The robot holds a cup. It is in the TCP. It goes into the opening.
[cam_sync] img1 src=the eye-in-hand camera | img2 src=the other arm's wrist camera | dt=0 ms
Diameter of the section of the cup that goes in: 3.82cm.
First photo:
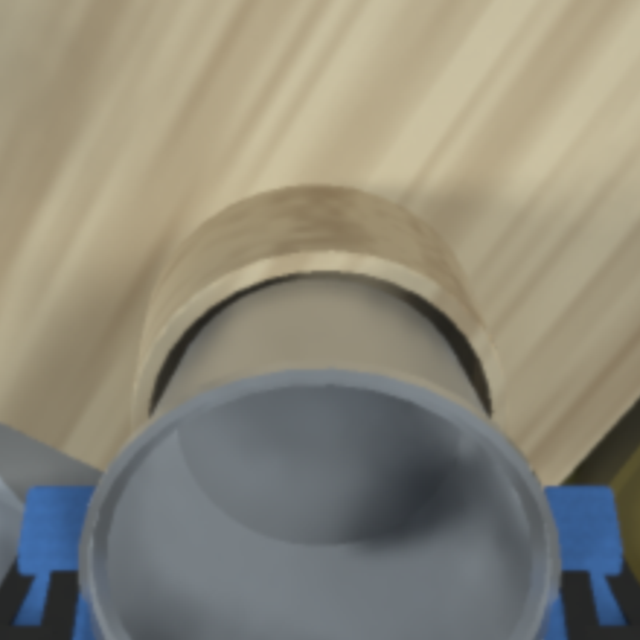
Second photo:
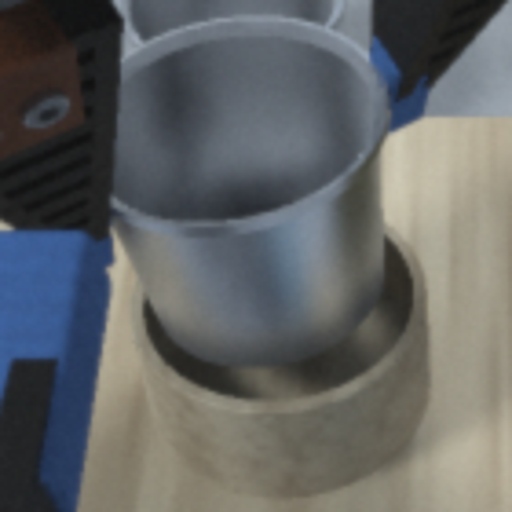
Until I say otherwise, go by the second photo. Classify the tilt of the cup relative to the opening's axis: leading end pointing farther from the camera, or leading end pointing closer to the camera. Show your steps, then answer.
If it were straight, the cup would be seen about 43° from end-on
It's seen about 45° from end-on
Its tail end leans 45 - 43 = 2° farther from the camera, so its leading end points closer to the camera
=> Closer
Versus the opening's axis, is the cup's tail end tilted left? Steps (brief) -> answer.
Leading end at (269, 281)
30 mm back along its center line: (236, 145)
If it were straight, that would be at (250, 147)
The difference has a component of 13.8 px left
At about 6.64 px/mm, that's 13.8 / 6.64 = 2.1 mm
Its tail end leans asin(2.1 / 30) = 4° that way, so its leading end points right
=> Yes
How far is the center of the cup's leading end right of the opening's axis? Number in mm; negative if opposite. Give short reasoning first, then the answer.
Leading end at (269, 281), opening at (279, 296)
Gap along the axis ≈ 1.6 mm
Pushed straight in, it lands at (270, 287)
Its miss has a component of 7.4 px left
Scale that way ≈ 6.08 px/mm
Offset = 7.4 / 6.08 = 1.2 mm
=> -1.2
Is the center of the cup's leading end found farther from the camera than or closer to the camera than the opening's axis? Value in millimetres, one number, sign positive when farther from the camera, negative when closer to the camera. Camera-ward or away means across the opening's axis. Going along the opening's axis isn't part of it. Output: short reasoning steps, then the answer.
The second photo: leading end at (269, 281), opening at (279, 296)
The first photo: leading end at (319, 423), opening at (321, 433)
Let g be the gap along the axis, d the offset away from the second photo's camera, and s the offset to the right in the second photo
s ≈ -1.2 mm
In the second photo it looks 2.7 mm out along the axis: 0.68 g + 0.73 d = 2.7
In the first photo it looks -1.3 mm out along the axis: 0.52 g - 0.75 d + 0.4 s = -1.3
Solving: g = 1.6 mm, d = 2.2 mm
=> 2.2
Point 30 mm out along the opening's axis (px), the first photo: (335, 577)
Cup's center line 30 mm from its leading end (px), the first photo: (319, 555)
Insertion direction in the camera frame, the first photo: [-0.05, -0.60, 0.79]
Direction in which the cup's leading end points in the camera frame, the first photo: [0.00, -0.56, 0.83]
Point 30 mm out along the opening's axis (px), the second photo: (261, 163)
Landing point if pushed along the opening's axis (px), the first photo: (319, 416)
